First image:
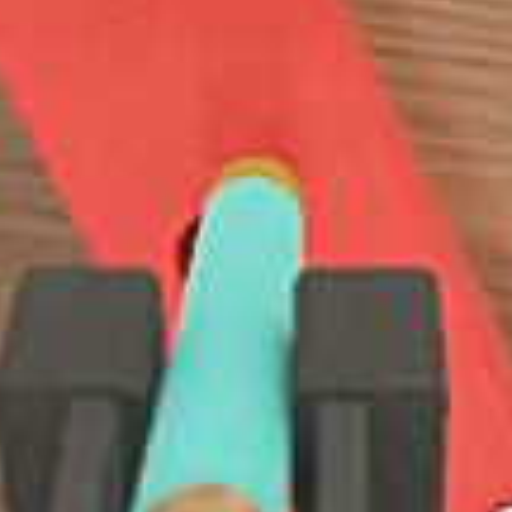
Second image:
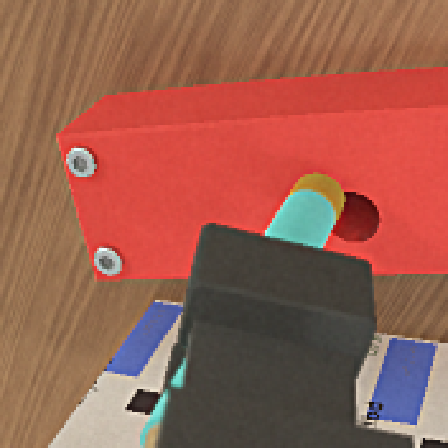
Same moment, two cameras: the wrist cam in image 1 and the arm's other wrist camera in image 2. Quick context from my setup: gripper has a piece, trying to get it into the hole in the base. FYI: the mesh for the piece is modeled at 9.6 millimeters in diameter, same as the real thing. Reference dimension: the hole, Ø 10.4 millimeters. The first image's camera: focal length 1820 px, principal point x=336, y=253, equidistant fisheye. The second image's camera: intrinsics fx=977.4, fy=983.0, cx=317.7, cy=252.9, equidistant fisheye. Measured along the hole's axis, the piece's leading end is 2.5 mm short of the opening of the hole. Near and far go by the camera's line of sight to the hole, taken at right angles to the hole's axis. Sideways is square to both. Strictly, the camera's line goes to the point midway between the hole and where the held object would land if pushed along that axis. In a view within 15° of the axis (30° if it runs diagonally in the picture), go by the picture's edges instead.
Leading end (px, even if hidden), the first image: x=255, y=201
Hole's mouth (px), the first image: x=225, y=258
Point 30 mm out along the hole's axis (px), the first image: x=203, y=367
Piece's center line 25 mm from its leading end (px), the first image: x=243, y=283
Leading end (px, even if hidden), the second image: x=319, y=195
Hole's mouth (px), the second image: x=352, y=217
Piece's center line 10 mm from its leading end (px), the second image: x=306, y=219
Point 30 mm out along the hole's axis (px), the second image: x=313, y=300
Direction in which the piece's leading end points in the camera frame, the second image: [0.24, -0.46, 0.85]
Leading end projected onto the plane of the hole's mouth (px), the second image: x=323, y=189
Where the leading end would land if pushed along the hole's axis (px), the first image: x=257, y=194

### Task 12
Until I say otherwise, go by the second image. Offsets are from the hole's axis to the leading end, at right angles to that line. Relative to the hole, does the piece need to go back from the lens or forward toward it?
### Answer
Back from the lens, 2.3 mm.

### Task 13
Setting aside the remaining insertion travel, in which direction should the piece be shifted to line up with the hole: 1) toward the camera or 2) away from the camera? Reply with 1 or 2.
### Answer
2

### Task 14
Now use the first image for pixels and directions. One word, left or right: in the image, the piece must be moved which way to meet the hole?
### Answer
left
